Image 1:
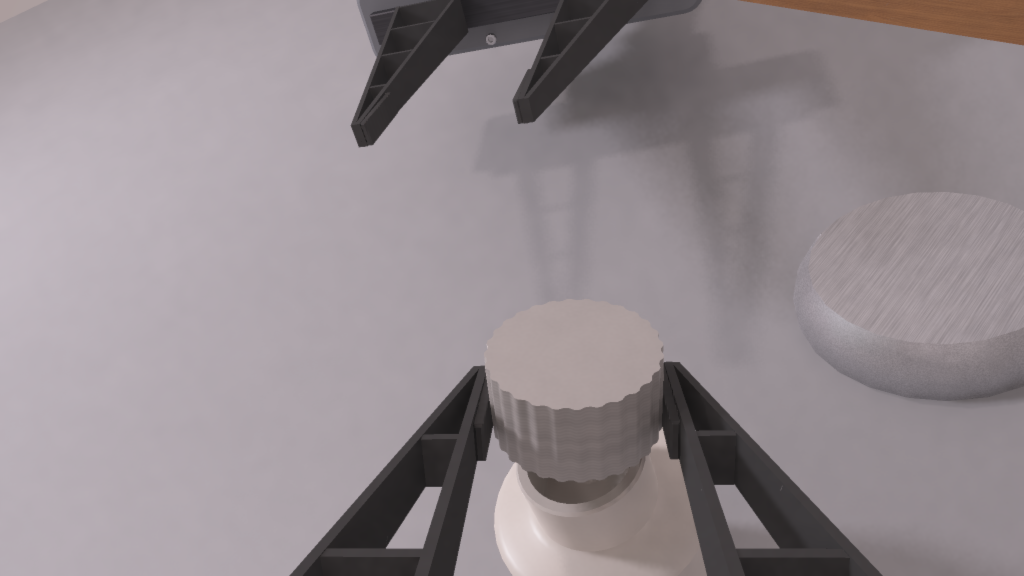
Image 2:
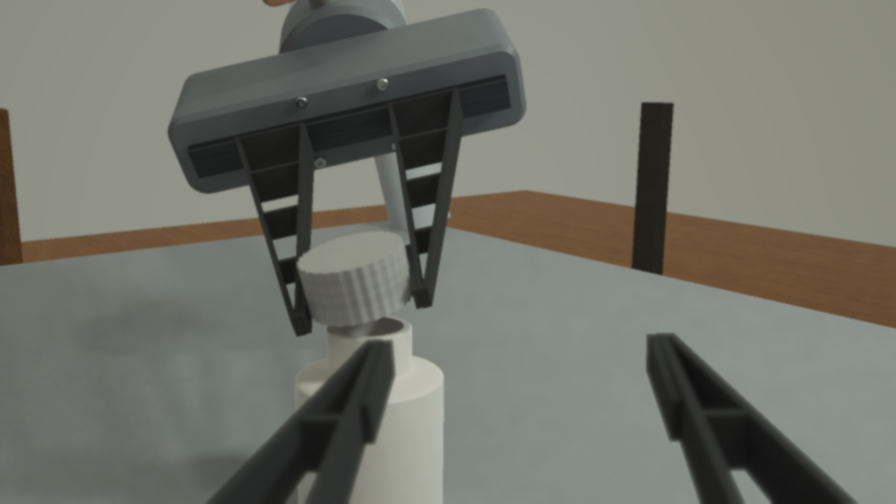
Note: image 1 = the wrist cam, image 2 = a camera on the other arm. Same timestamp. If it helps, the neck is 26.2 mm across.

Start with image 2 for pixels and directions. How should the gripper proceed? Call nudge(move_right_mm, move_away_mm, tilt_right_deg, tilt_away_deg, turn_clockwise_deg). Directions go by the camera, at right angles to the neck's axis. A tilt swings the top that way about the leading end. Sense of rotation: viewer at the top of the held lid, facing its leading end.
nudge(1.9, 2.2, 13, 8, 0)
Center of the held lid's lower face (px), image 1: (576, 418)
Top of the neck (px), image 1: (578, 455)
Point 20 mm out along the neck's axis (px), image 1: (550, 389)
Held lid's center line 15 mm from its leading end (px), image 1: (573, 356)
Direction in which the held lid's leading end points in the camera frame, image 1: [0.09, 0.84, 0.54]
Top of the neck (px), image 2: (369, 325)
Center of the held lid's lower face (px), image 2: (362, 302)
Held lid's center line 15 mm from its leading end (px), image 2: (351, 256)
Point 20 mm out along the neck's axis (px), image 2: (368, 262)
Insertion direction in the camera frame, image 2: [-0.01, 0.98, 0.20]
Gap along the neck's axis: 8.2 mm
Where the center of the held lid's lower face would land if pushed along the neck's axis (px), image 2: (363, 328)
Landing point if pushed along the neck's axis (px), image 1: (587, 444)
